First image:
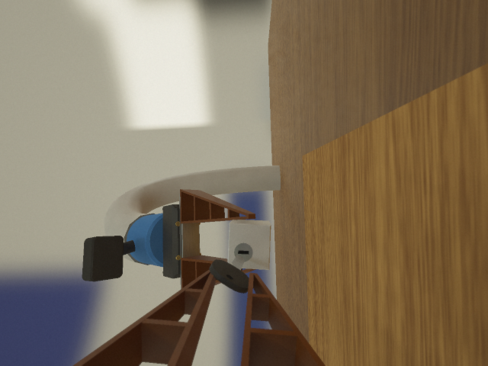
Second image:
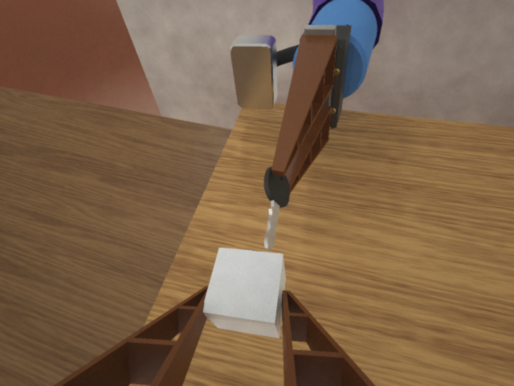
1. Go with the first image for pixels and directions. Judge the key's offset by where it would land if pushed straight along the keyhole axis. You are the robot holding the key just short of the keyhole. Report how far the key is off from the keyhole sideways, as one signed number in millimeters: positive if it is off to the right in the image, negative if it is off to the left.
-1.8 mm
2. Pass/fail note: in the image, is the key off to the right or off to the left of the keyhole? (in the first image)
Off to the left
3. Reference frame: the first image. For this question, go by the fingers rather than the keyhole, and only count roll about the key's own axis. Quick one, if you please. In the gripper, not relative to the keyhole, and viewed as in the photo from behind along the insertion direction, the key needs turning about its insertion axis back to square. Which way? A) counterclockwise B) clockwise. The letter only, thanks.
A
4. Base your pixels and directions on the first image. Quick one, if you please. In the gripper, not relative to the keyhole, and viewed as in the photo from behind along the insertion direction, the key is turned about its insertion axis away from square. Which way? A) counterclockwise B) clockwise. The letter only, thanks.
B
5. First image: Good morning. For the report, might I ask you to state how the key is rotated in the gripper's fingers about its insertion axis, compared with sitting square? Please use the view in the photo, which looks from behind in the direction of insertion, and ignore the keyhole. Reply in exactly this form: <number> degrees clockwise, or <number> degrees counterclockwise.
27 degrees clockwise
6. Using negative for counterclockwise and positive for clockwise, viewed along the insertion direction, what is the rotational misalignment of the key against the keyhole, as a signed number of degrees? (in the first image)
+28°
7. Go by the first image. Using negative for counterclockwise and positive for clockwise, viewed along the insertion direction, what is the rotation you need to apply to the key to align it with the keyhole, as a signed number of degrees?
-28°
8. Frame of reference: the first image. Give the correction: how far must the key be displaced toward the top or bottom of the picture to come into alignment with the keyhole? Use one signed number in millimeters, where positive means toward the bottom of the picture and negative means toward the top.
-2.2 mm
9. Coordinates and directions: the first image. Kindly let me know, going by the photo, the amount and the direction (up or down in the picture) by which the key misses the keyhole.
Down, 2.2 mm
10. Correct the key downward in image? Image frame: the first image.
No
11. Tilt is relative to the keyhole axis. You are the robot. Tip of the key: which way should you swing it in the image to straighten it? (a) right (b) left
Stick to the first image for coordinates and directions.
b
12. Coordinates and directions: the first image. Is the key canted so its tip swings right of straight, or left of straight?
Right
